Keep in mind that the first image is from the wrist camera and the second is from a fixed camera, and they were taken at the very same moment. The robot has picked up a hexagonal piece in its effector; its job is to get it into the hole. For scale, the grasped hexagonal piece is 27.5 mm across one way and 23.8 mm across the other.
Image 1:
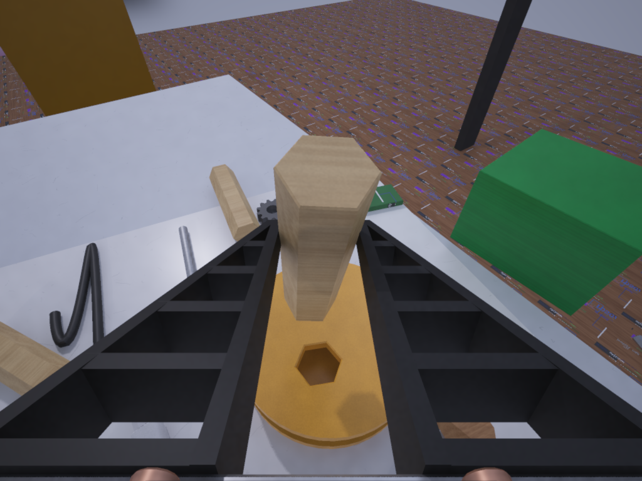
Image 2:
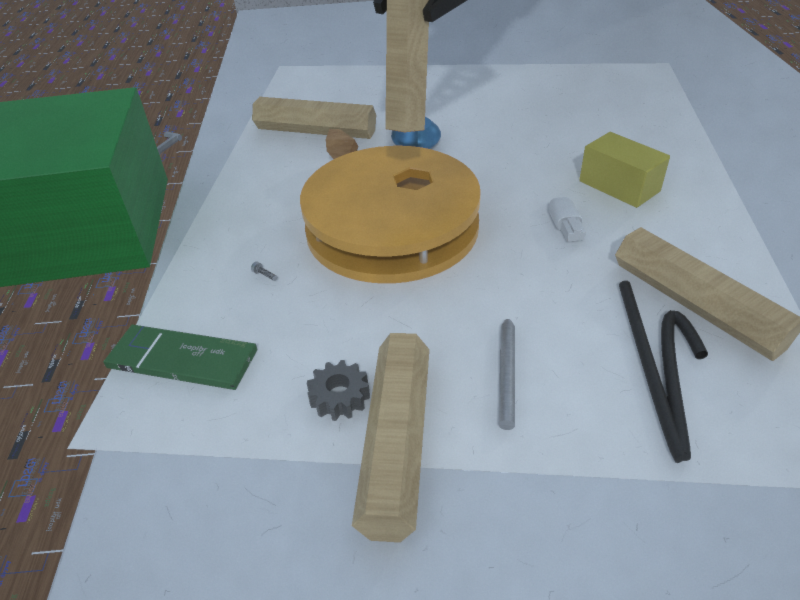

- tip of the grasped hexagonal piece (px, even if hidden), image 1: (309,299)
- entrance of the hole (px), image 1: (318,362)
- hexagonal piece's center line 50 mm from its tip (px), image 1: (315,260)
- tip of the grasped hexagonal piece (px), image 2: (404,127)
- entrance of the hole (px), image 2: (413,178)
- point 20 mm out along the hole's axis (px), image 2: (412,152)
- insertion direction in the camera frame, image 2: [0.05, 0.73, 0.68]
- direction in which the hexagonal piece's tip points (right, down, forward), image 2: [-0.02, 0.88, 0.48]
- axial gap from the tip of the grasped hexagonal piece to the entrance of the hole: 47 mm
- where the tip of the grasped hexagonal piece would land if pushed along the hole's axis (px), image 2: (407,191)
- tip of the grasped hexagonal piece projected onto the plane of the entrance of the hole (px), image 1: (311,338)
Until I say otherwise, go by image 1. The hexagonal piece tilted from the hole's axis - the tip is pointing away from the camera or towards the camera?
away
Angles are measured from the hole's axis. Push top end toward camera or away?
away
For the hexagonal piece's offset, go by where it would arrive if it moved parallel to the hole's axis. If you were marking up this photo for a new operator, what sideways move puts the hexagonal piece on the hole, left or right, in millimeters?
Right, 4 mm
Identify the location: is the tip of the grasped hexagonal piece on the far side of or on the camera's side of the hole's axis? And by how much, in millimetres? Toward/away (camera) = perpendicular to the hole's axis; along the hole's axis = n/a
far side, 16 mm
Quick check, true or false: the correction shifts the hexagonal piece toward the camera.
True
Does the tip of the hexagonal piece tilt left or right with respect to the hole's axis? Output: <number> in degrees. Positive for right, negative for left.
-3
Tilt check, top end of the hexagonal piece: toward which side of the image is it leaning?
Right
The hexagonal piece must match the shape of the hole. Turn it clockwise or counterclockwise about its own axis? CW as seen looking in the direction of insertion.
counterclockwise
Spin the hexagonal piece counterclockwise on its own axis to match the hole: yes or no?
yes
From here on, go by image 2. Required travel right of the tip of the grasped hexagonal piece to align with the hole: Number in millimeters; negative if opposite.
4
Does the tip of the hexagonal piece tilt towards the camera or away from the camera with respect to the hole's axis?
towards
